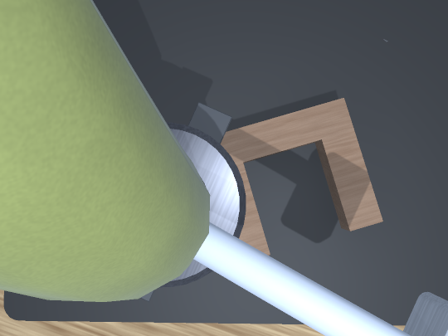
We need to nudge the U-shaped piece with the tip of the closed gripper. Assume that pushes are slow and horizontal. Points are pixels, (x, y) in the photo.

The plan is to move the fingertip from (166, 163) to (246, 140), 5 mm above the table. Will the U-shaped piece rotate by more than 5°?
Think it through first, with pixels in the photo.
In the photo, it goes mostly right.
The center of mass is at (285, 169).
The push's line passes above the center of mass.
Pushing right, above the center of mass, turns it clockwise.
Answer: Yes.
